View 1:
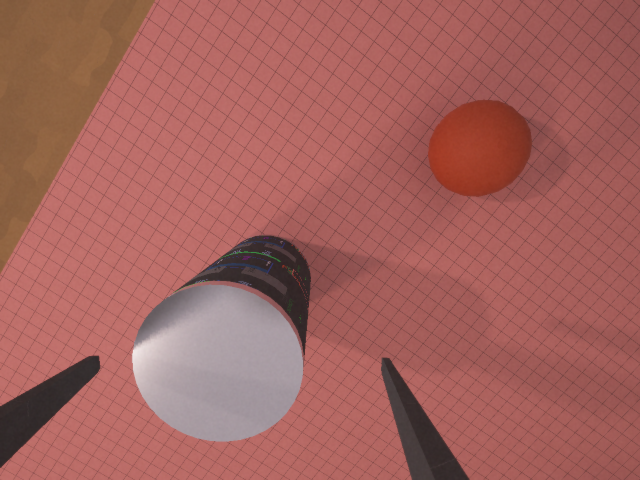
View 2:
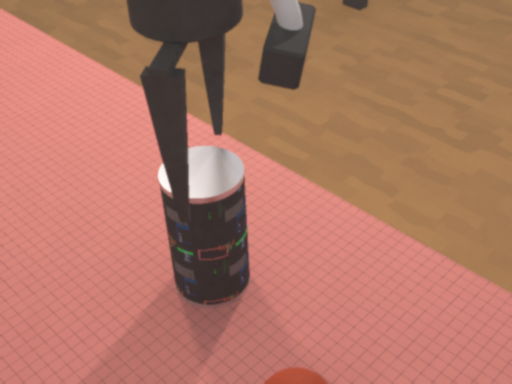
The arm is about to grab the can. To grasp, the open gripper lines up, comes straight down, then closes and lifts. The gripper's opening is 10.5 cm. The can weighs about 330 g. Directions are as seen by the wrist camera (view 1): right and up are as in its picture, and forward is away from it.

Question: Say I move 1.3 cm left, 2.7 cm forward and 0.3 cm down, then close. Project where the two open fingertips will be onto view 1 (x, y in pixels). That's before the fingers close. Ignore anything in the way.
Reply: (111, 346) and (342, 347)

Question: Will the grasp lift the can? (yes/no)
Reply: yes

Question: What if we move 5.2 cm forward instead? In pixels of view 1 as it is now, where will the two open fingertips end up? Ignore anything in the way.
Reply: (165, 325) and (363, 327)

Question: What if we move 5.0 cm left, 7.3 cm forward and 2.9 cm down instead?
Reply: (96, 365) and (273, 366)
